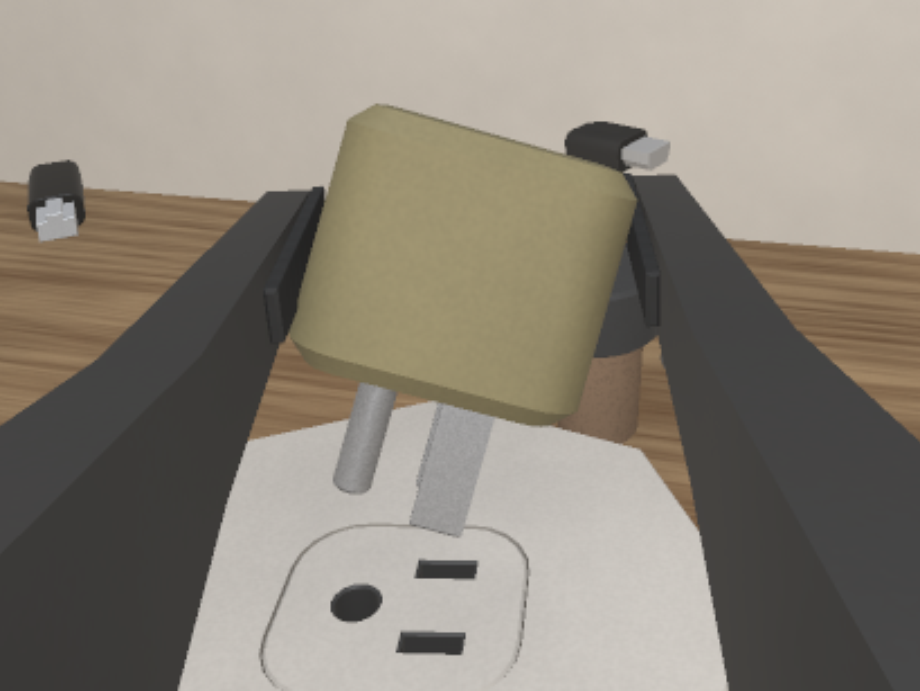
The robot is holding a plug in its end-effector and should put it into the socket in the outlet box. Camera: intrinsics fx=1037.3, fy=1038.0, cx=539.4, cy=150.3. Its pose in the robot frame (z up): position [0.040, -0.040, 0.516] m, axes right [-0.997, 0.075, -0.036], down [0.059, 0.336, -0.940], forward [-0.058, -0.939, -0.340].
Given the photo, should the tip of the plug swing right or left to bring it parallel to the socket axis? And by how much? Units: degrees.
Right, 21 deg
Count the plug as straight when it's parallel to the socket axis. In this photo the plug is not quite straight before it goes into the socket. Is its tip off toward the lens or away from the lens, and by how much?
Toward the lens, 15°
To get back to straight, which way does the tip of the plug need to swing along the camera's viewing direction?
Away from the camera
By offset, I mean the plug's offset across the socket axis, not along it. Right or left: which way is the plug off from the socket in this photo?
It's off to the right.
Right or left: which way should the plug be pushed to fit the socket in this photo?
It should be pushed to the left.
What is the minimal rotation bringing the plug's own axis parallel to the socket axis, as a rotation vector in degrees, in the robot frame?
[-17, 19, 0]
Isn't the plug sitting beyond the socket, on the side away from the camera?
No
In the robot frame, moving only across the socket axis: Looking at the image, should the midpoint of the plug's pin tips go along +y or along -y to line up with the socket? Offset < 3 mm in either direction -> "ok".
ok
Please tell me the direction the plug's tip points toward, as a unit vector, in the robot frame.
[0.33, 0.29, -0.90]
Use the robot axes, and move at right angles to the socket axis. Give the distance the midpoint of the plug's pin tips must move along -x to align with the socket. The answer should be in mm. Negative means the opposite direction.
-1.1
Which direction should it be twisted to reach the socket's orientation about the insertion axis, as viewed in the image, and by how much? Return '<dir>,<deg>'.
clockwise,5
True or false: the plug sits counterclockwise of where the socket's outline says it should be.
True.
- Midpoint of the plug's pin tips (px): (396, 499)
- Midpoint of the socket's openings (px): (400, 603)
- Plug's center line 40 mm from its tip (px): (484, 188)
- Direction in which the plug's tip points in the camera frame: [-0.27, 0.96, 0.02]
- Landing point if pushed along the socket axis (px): (408, 612)
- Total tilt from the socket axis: 26 deg
